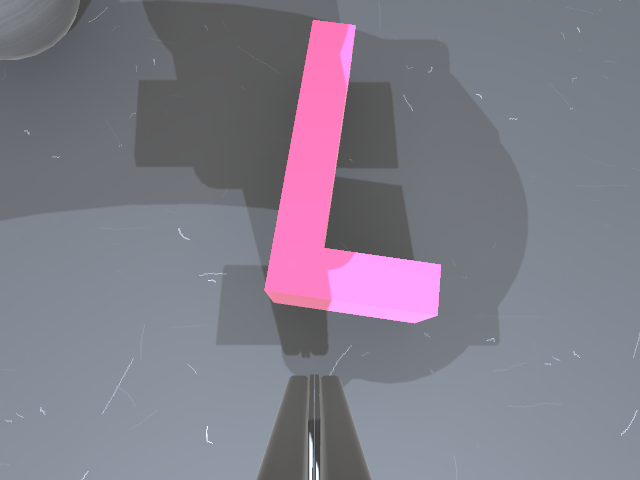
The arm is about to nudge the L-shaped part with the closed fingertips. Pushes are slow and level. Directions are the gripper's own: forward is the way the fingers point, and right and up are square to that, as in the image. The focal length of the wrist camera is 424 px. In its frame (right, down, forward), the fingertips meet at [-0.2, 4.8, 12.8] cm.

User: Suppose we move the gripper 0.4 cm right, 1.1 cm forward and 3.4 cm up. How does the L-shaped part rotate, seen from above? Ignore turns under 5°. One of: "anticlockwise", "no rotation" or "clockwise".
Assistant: no rotation

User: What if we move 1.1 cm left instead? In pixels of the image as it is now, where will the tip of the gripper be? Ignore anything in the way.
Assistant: [276, 399]

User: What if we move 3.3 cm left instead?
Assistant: [204, 399]

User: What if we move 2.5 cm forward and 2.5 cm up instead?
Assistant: [314, 302]
